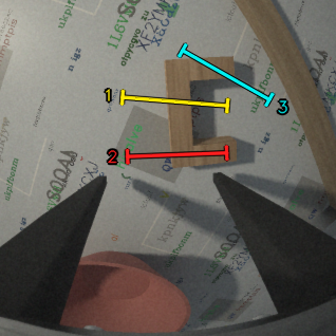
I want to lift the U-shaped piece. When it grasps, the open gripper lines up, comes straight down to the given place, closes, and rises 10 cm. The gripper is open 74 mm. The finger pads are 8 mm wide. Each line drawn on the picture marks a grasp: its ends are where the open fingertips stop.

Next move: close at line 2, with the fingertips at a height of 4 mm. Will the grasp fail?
Yes
